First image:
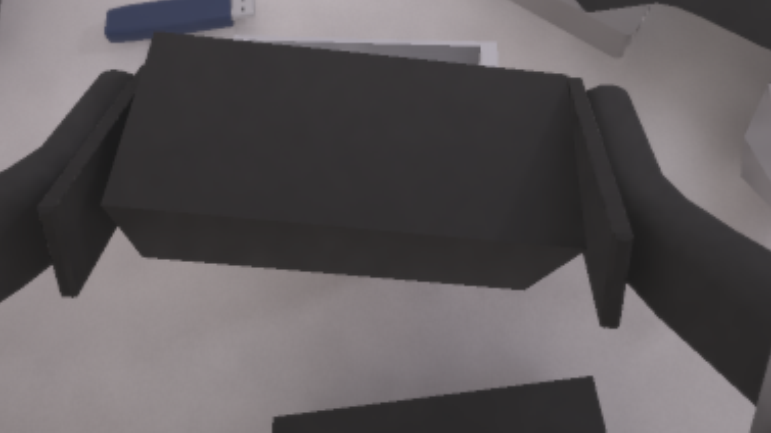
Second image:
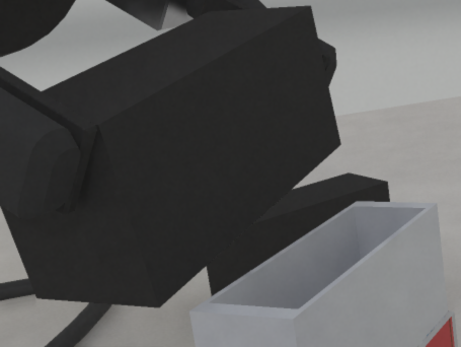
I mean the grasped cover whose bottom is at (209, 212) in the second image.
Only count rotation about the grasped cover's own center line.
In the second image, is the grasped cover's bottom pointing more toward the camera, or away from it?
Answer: Away
